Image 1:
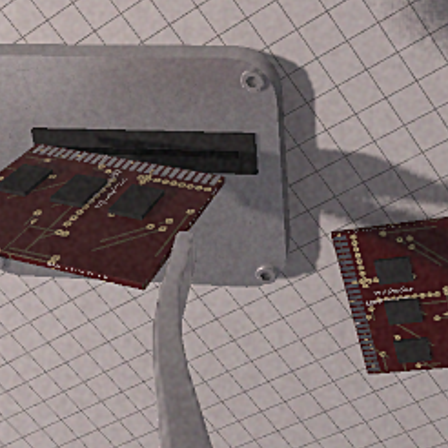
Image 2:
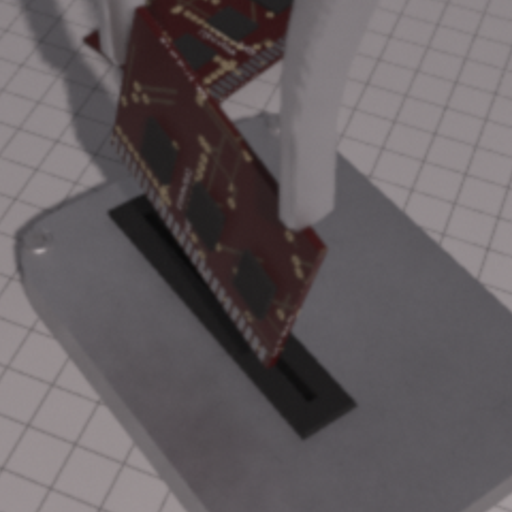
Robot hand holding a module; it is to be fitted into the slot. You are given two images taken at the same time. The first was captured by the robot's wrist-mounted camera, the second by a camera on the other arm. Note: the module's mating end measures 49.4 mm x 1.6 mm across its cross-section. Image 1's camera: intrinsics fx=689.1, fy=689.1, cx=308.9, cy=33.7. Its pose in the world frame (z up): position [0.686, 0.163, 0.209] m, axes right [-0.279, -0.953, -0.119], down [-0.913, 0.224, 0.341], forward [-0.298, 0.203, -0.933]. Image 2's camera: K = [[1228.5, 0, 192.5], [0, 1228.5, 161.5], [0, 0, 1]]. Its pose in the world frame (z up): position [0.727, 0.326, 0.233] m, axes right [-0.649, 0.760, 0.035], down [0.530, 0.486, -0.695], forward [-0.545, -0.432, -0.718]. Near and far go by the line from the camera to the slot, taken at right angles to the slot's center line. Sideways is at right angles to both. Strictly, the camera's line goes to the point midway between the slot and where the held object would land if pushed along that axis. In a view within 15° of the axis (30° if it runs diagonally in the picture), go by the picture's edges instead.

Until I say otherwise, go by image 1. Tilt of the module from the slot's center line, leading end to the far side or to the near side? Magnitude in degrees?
near side, 7°
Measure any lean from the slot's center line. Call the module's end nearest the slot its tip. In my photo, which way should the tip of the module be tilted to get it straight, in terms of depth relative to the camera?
Away from the camera
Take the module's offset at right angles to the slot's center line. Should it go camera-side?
No.
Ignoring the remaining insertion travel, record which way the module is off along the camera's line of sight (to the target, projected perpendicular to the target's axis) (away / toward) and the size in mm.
Toward, 6.9 mm
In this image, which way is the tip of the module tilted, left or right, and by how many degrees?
Right, 8 degrees
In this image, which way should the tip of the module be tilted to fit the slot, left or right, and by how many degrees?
Left, 8 degrees
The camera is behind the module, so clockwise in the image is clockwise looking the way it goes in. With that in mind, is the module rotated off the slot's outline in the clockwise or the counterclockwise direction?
It's rotated off in the clockwise direction.
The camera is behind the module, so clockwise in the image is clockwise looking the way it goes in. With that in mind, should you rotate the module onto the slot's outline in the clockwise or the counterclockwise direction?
Rotate it in the counterclockwise direction.
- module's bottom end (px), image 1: (127, 161)
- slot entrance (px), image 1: (142, 152)
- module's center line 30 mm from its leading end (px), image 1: (45, 241)
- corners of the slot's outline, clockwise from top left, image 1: (51, 147), (236, 152), (236, 158), (52, 153)
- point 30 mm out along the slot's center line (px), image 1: (94, 222)
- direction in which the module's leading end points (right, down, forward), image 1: [0.30, -0.35, 0.89]
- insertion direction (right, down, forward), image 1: [0.12, -0.34, 0.93]
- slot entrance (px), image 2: (224, 299)
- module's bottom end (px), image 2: (188, 249)
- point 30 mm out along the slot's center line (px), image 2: (234, 184)
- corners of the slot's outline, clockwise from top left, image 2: (142, 215), (151, 211), (316, 394), (307, 400)
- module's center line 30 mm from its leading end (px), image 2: (219, 143)
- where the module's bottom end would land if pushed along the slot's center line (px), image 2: (185, 305)
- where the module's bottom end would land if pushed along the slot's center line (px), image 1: (149, 130)
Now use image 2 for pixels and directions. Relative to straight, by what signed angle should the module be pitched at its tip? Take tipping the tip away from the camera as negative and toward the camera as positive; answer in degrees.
+8°
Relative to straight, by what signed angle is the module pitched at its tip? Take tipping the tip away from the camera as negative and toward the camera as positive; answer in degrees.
-8°
